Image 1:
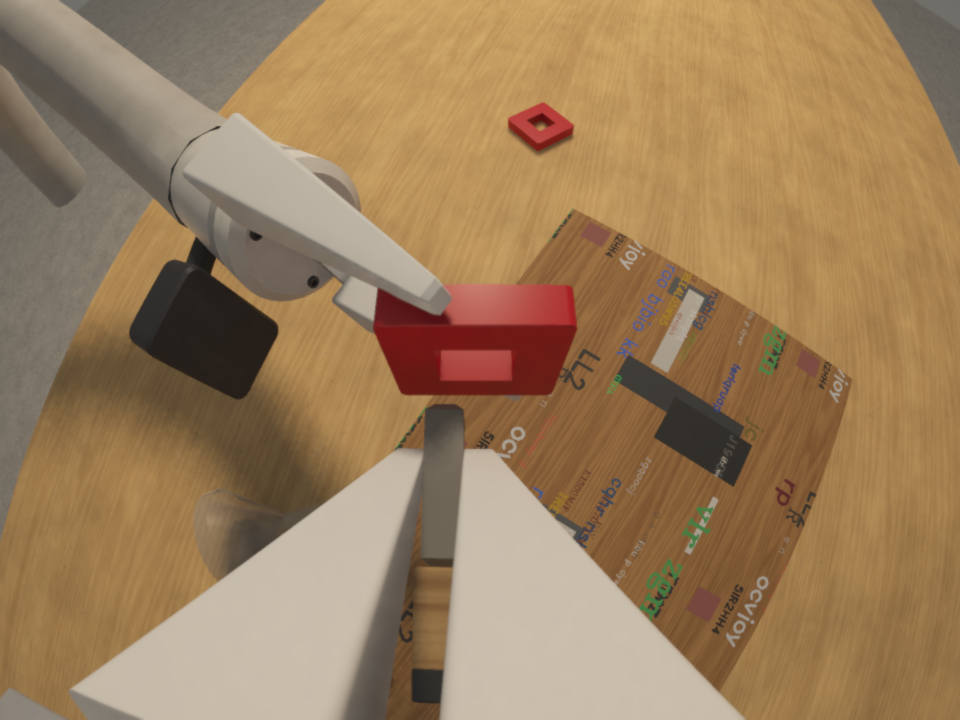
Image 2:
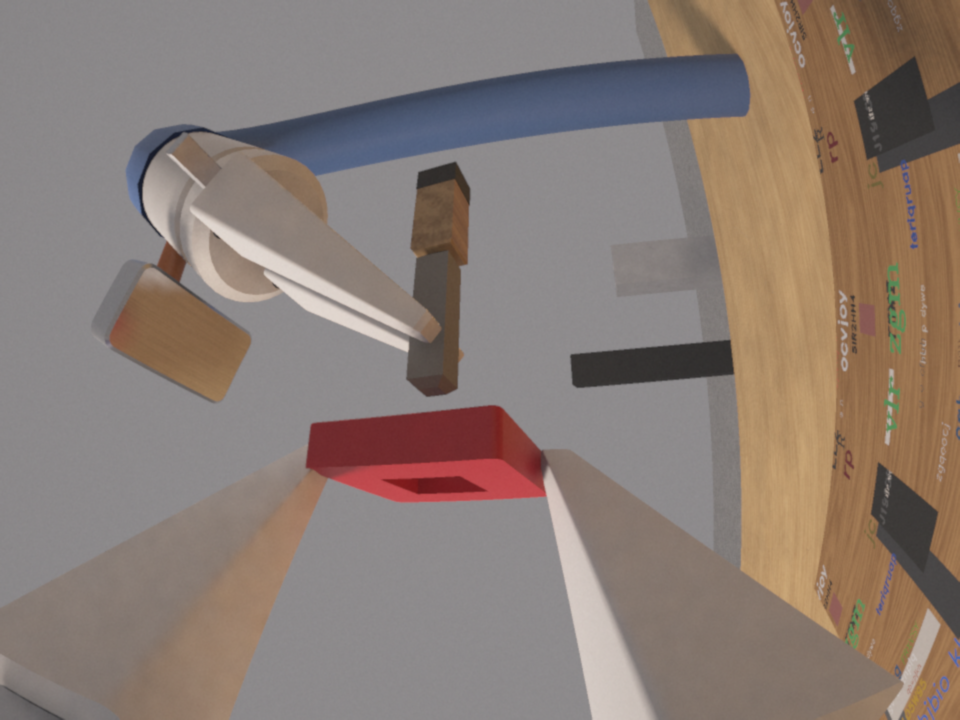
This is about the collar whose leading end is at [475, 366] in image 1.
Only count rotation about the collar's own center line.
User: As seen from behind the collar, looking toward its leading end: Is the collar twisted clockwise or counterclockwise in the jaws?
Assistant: counterclockwise
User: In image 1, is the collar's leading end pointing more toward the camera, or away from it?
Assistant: toward
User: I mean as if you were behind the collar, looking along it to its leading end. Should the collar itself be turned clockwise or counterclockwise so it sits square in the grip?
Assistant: clockwise
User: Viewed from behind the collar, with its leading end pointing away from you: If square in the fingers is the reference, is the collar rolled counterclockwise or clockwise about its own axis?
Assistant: counterclockwise
